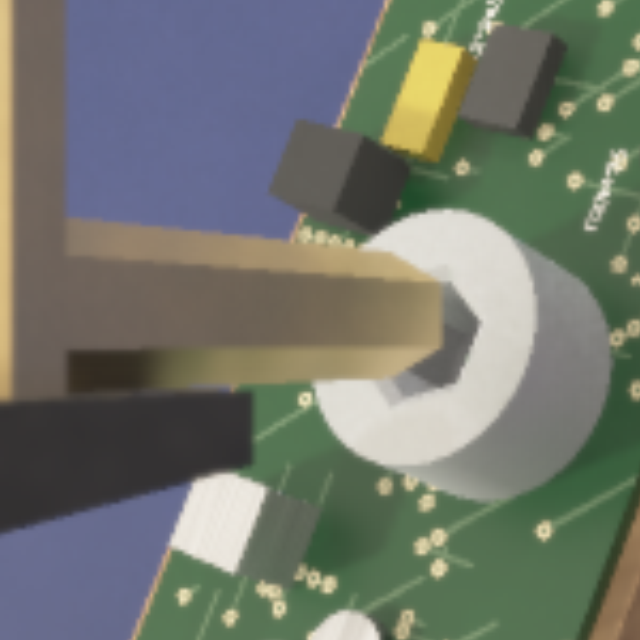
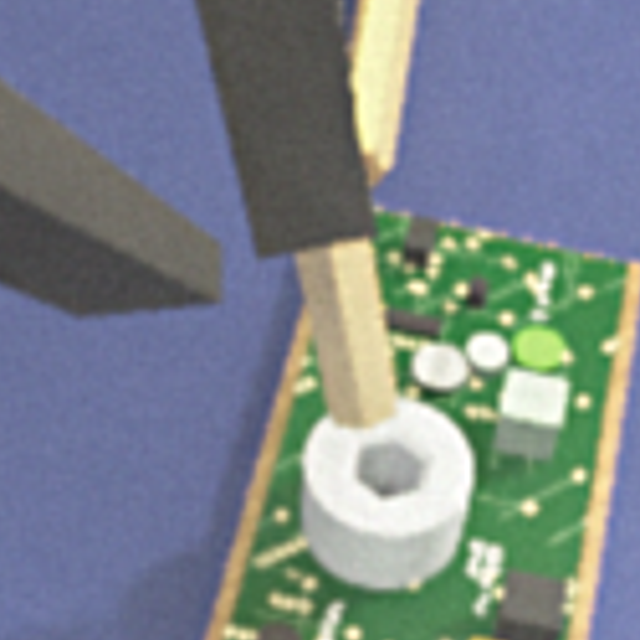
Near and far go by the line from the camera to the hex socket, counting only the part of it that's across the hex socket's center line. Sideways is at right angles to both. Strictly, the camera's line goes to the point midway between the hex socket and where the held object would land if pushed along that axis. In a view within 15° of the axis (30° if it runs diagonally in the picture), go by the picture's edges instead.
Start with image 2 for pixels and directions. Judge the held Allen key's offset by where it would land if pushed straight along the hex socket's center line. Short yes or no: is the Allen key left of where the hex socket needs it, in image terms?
Yes
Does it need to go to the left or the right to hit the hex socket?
right
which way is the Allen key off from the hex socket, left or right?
left
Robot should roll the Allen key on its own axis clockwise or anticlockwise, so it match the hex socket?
clockwise
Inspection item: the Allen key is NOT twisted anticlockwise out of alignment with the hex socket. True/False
False
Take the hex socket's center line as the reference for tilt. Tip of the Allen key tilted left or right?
Right
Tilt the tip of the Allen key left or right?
Left
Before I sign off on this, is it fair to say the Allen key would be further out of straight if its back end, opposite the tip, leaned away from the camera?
Yes
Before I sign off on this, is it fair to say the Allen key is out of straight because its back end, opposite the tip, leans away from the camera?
Yes
